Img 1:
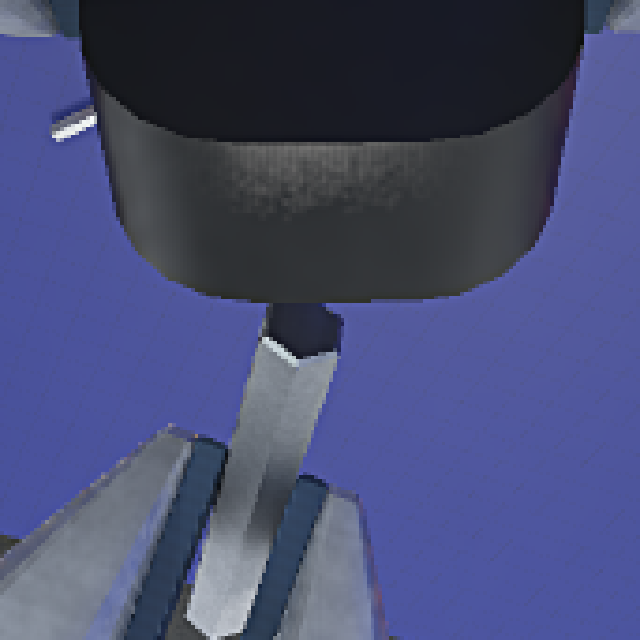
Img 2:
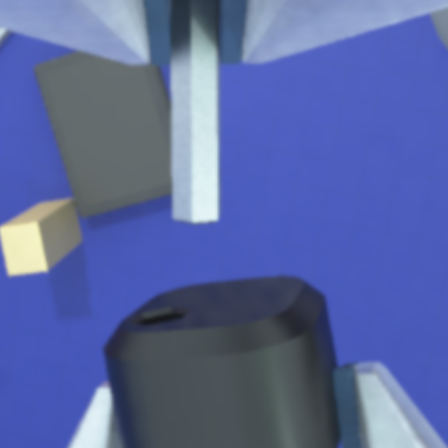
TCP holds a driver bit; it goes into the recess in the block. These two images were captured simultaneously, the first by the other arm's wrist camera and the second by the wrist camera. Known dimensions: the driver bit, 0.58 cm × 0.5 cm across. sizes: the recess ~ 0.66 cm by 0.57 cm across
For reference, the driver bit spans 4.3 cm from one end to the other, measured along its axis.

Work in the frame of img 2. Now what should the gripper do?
Tilt the driver bit's tail end 9° left and 7° away from the camera, pivoting on its tip. Twist it 8° clockwise, as seen from its tail end. Shift the driver bit 6.0 mm left and 4.8 mm away from the camera. Then push it straight in.
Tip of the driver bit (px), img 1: (303, 326)
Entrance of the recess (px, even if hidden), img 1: (426, 194)
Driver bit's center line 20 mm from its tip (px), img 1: (257, 479)
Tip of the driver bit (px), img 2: (197, 219)
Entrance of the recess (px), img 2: (160, 316)
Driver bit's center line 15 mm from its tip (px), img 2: (196, 85)
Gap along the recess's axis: 11.0 mm
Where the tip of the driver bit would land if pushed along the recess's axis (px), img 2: (214, 316)
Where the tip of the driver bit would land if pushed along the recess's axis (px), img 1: (299, 228)
